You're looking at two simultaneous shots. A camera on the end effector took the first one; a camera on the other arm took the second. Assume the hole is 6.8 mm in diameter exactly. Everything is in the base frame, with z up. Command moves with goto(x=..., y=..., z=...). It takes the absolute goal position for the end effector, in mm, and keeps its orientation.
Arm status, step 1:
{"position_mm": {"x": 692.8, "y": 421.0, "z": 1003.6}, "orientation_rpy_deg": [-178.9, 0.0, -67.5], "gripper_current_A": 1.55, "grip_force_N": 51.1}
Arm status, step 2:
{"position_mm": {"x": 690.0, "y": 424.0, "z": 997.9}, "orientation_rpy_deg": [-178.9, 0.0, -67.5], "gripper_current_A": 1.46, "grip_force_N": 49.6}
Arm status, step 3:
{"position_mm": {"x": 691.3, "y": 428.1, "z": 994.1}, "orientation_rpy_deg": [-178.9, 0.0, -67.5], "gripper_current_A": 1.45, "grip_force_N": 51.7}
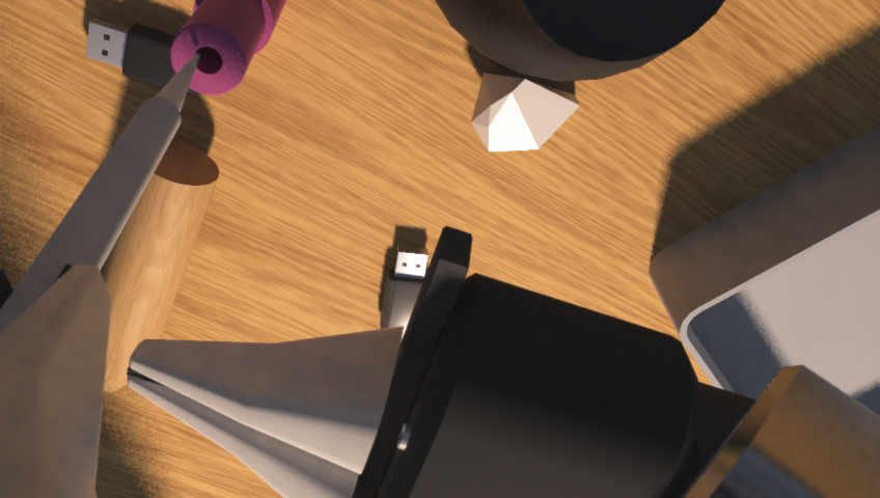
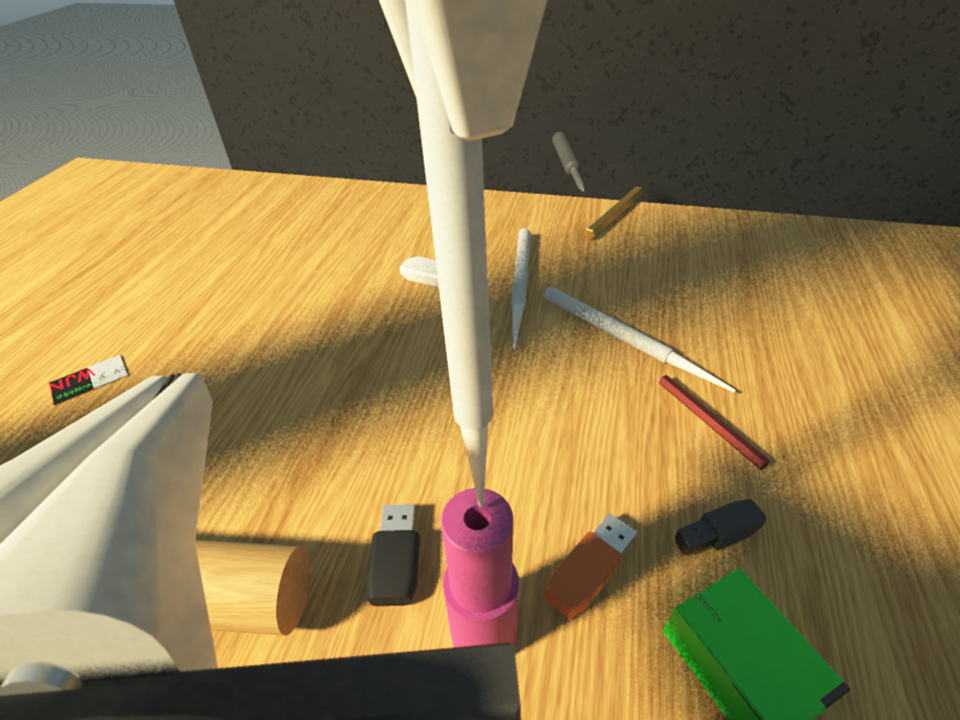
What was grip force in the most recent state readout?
51.7 N
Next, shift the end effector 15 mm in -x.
goto(x=676.3, y=428.1, z=994.1)
